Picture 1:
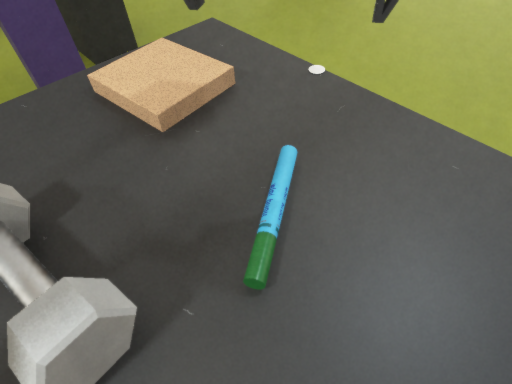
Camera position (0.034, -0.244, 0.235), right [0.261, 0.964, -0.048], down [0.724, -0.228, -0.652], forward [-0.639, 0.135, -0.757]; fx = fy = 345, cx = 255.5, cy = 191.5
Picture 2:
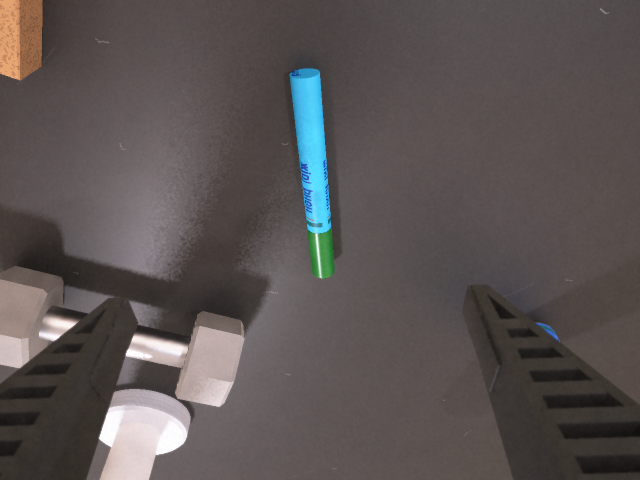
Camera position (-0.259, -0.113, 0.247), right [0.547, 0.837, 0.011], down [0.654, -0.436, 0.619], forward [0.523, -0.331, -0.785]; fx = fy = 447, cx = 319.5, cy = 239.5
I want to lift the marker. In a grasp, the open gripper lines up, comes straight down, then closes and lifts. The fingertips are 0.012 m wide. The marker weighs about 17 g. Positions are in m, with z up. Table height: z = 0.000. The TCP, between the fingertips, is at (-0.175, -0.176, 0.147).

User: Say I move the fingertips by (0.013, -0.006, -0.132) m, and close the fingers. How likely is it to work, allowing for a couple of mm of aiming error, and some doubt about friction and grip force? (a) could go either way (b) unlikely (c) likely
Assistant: b
